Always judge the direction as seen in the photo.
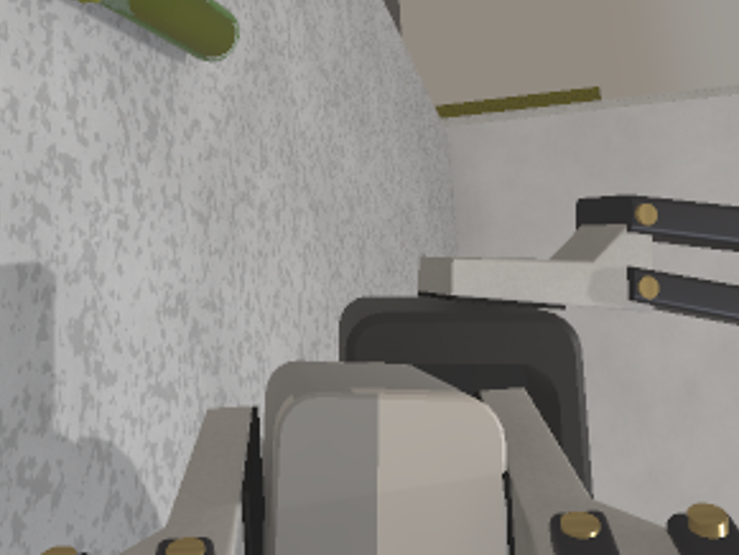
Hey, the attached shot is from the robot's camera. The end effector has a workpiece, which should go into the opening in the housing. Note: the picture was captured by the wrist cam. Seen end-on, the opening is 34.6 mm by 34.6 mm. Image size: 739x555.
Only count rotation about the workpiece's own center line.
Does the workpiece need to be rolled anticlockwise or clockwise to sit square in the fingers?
anticlockwise
